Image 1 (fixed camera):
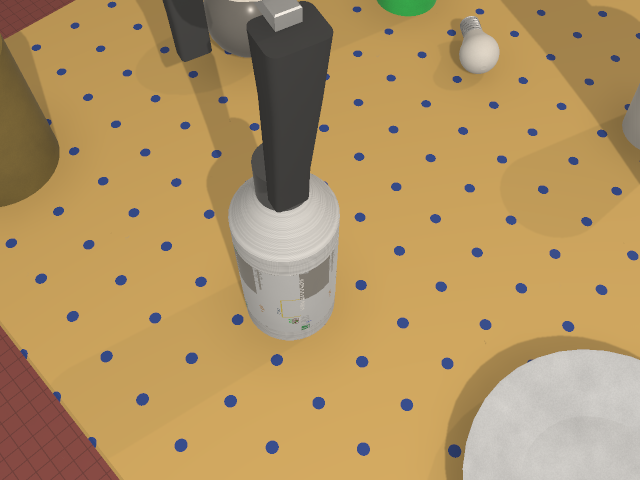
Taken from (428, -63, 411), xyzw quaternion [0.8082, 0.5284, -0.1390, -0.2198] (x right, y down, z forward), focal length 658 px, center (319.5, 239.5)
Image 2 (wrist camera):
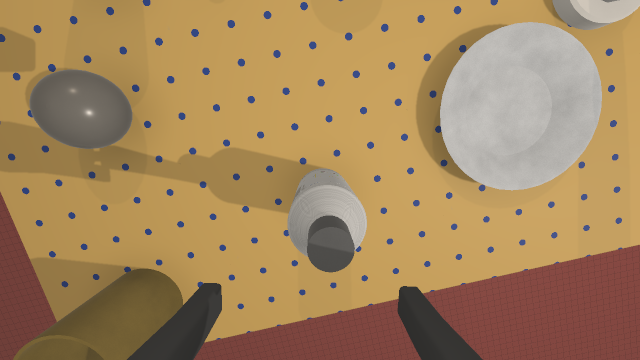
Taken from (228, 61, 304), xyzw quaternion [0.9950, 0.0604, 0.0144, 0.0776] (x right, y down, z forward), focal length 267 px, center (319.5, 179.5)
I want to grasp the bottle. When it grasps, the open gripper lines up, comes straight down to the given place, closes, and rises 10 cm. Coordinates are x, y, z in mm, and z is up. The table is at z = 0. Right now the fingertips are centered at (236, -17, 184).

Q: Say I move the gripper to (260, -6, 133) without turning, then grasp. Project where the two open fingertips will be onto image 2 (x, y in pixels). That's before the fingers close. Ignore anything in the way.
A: (285, 242) and (414, 245)

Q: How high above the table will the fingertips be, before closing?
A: 133 mm

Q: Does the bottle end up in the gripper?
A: Yes
